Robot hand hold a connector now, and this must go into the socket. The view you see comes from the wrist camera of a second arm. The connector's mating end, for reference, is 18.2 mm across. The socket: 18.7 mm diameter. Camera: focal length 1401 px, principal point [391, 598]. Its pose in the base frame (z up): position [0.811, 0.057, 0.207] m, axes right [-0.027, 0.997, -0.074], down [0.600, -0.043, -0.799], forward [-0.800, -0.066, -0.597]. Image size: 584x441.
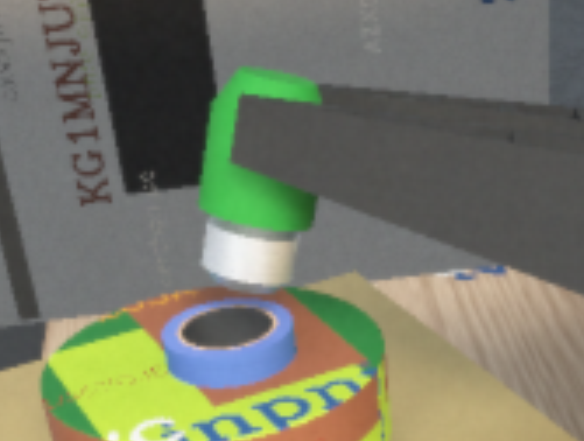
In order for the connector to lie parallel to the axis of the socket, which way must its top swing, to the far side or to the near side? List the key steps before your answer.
If it were straight, the connector would be seen about 67° from end-on
It's seen about 75° from end-on
Its top leans 75 - 67 = 8° to the far side, so its lower end points to the near side
=> Near side

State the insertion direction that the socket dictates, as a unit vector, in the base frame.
[0.00, 0.00, -1.00]

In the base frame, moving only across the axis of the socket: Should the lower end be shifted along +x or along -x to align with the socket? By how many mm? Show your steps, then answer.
Move right ≈ -4.8 mm, along [-0.18, 0.98, 0.00]
Move to the far side ≈ -1.0 mm, along [-0.98, -0.18, 0.00]
x: -4.8 × -0.18 + -1.0 × -0.98 = 1.8 mm
=> 1.8 mm +x

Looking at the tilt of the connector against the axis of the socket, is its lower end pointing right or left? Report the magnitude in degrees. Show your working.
Lower end at [244, 283]
30 mm back along its center line: [269, 131]
If it were straight, that would be at [223, 135]
The difference has a component of 46.5 px right
At about 5.26 px/mm, that's 46.5 / 5.26 = 8.8 mm
Its top leans asin(8.8 / 30) = 17° that way, so its lower end points left
=> 17° left
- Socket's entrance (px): [227, 327]
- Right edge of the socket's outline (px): [272, 321]
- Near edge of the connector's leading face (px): [247, 292]
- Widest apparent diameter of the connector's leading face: 64 px
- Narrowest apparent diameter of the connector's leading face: 16 px
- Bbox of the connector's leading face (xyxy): [213, 274, 276, 293]
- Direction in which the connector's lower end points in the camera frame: [-0.20, 0.88, 0.44]
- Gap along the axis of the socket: 8.3 mm
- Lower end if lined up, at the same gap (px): [221, 289]
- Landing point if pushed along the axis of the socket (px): [250, 321]
